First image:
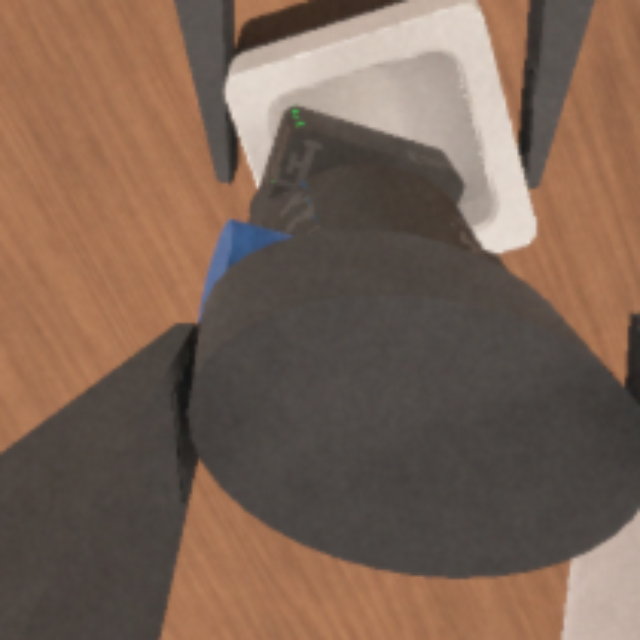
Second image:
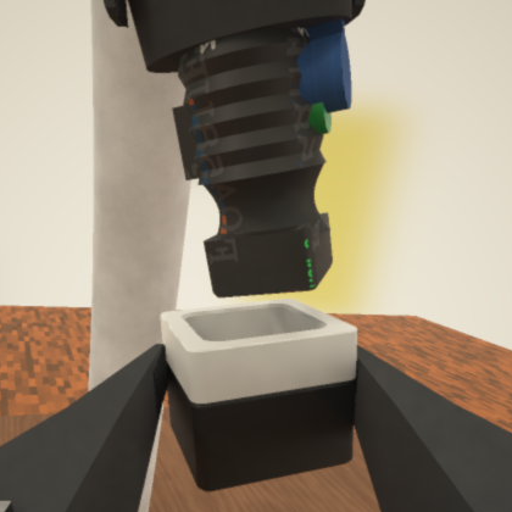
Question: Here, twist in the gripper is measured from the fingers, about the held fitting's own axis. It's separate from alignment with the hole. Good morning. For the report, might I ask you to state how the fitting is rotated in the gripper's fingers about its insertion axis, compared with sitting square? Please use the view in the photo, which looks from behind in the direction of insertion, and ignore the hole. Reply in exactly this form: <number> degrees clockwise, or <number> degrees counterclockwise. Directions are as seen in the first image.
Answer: 21 degrees clockwise

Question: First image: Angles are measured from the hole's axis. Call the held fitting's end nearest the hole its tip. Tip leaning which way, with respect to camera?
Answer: Away from the camera.

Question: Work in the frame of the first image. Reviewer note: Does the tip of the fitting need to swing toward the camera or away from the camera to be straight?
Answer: The tip needs to swing 2° toward the camera.

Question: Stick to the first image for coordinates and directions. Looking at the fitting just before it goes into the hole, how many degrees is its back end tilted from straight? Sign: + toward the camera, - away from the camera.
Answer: +2°

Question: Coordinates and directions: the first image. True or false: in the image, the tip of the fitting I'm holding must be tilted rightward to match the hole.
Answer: True

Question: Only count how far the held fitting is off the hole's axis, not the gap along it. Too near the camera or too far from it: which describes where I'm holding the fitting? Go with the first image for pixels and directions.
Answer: Too far from it.

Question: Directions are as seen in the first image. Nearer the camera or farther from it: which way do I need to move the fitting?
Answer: Nearer the camera.

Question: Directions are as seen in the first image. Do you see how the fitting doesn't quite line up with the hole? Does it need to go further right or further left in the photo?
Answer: It needs to go further right.
